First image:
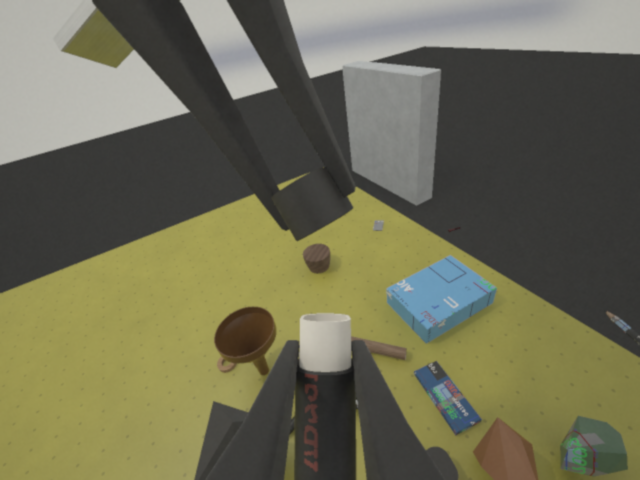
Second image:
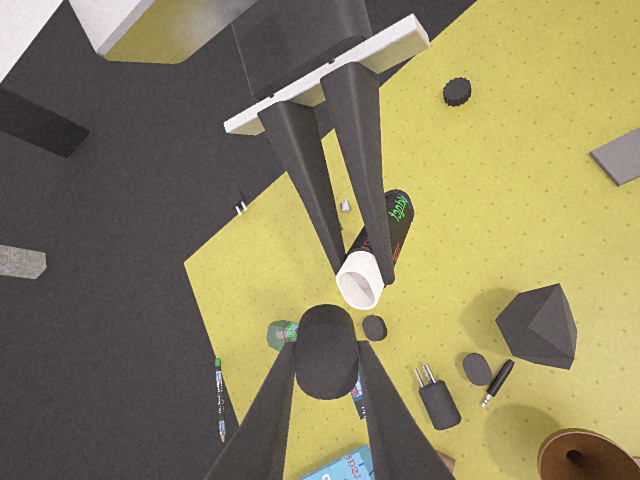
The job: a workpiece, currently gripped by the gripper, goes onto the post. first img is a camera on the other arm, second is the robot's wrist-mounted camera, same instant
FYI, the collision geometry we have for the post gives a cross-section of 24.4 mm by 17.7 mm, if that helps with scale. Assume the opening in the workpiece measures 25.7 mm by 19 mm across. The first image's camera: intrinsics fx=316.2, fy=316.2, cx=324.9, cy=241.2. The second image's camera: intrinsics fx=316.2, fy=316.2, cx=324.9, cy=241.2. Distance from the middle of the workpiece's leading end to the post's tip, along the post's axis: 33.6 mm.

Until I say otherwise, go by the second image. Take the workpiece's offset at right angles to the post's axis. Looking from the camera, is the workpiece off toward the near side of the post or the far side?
Near side
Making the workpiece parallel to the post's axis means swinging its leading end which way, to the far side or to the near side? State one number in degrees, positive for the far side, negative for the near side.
-29
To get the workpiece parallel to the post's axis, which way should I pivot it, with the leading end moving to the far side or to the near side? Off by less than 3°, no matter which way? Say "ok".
near side
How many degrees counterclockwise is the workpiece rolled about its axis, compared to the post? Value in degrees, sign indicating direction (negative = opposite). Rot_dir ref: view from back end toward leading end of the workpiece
-21
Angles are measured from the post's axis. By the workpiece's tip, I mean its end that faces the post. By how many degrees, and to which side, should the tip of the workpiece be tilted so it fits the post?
14° to the right
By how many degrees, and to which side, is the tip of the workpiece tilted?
14° to the left
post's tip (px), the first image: (325, 317)
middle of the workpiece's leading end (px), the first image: (326, 224)
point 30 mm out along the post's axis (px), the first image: (325, 235)
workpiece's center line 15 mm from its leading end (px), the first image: (305, 188)
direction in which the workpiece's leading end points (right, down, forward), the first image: [0.49, 0.87, 0.08]
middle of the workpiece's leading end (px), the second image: (326, 337)
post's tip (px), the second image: (356, 290)
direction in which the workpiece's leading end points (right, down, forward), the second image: [-0.01, -0.20, 0.98]
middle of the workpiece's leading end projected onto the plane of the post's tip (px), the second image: (353, 285)
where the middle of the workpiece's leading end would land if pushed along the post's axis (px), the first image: (326, 318)
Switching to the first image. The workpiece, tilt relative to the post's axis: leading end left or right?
right
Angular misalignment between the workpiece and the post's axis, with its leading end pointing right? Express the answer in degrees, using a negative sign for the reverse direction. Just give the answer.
+30
